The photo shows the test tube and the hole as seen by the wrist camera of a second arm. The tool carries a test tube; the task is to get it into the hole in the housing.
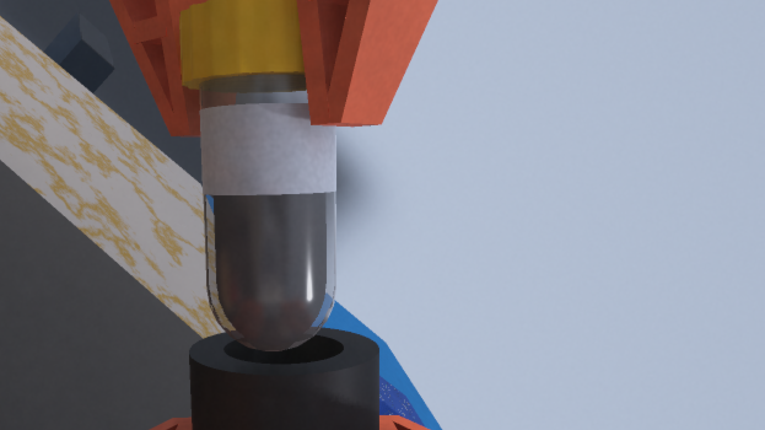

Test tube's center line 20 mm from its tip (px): [269, 204]
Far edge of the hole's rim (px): [283, 333]
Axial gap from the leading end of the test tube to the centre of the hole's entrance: 2.3 mm
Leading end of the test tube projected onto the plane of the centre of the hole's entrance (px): [273, 364]
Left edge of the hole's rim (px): [223, 348]
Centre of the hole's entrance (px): [283, 347]
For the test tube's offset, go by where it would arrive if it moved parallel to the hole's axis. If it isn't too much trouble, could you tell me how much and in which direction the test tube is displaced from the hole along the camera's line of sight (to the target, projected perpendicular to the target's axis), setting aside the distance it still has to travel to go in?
9.0 mm toward the camera
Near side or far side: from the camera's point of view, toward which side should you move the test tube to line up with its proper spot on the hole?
Far side
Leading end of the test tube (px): [272, 348]
